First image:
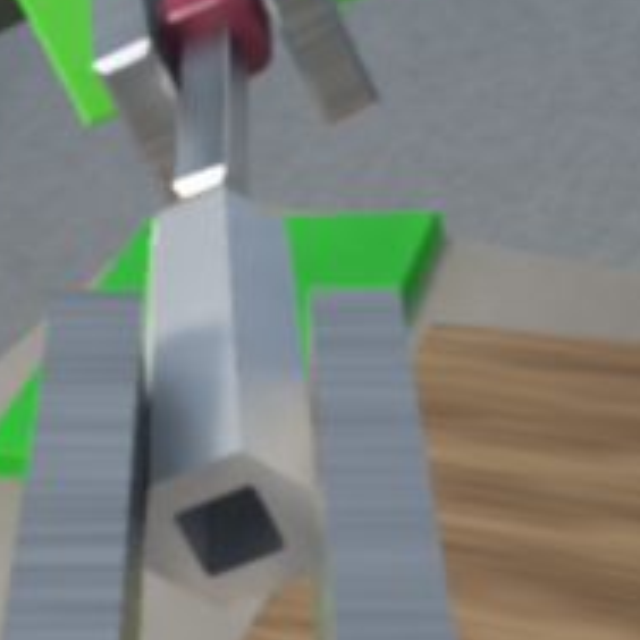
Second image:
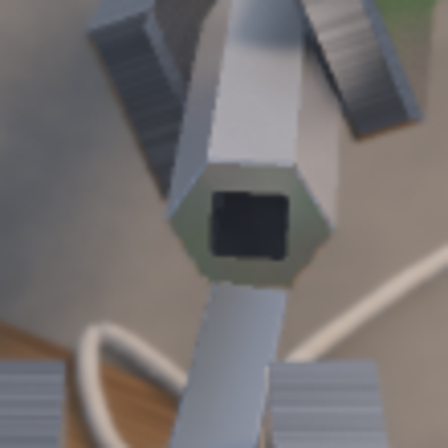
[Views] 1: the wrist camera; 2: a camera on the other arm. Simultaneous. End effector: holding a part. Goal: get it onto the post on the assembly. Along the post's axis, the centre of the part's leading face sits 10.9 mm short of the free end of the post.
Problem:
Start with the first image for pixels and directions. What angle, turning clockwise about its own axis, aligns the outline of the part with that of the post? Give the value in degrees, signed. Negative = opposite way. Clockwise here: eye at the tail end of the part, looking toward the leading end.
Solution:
-1
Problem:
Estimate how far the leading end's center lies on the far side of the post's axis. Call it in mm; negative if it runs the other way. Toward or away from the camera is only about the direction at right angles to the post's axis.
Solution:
-2.3
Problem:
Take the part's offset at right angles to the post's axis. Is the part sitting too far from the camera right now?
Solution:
No
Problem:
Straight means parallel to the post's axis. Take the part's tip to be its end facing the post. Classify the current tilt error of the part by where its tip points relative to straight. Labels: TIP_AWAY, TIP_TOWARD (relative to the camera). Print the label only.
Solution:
TIP_AWAY
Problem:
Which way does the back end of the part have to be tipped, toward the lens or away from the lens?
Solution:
Away from the lens
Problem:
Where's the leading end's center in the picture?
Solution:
(216, 250)
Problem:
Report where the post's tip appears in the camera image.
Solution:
(211, 203)
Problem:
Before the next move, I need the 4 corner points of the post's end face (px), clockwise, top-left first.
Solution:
(178, 193), (223, 176), (244, 213), (199, 230)
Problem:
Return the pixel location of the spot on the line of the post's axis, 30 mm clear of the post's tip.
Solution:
(205, 409)
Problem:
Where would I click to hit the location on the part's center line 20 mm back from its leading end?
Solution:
(223, 382)
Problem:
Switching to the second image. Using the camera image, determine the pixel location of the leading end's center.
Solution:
(249, 225)
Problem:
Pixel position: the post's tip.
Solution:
(251, 314)
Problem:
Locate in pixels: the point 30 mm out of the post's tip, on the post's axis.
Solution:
(290, 142)
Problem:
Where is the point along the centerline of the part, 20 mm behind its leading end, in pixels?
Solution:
(262, 110)
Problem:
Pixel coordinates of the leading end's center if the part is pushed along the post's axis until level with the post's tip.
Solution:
(232, 293)
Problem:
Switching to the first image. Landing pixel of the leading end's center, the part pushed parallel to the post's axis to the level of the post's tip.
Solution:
(218, 185)
